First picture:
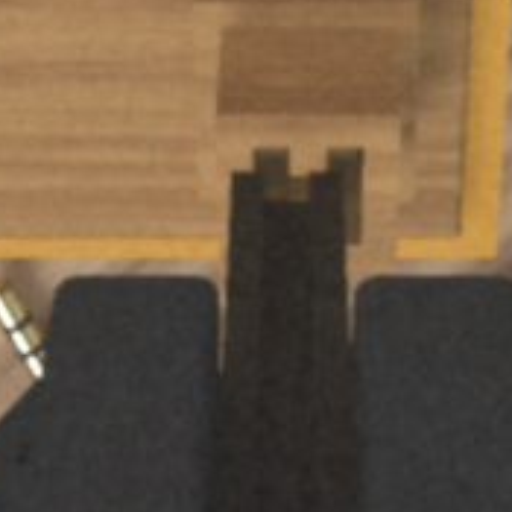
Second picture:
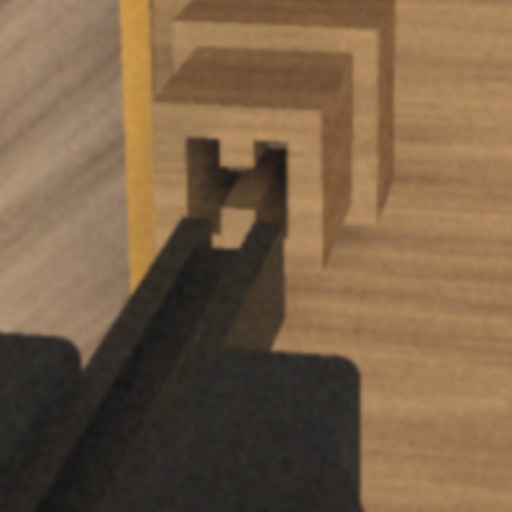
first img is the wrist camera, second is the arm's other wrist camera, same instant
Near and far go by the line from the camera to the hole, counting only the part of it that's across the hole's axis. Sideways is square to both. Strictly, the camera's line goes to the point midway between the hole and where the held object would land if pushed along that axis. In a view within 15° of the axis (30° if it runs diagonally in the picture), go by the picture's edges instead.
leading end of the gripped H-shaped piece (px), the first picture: [286, 216]
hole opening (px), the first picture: [308, 197]
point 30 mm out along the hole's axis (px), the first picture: [312, 442]
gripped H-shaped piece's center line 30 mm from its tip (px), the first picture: [286, 481]
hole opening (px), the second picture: [237, 188]
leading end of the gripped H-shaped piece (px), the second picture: [235, 265]
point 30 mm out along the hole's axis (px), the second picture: [130, 366]
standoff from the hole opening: 7.8 mm
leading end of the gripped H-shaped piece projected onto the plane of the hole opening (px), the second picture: [257, 224]
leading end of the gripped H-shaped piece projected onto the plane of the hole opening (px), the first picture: [286, 161]

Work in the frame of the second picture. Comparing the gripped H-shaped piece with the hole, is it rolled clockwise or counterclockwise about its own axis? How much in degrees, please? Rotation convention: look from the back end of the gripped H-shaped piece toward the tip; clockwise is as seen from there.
0 degrees

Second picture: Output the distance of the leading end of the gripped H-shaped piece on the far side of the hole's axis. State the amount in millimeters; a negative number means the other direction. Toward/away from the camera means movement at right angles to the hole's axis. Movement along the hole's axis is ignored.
1.7

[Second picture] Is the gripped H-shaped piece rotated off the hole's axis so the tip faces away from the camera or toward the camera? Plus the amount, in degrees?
0 degrees
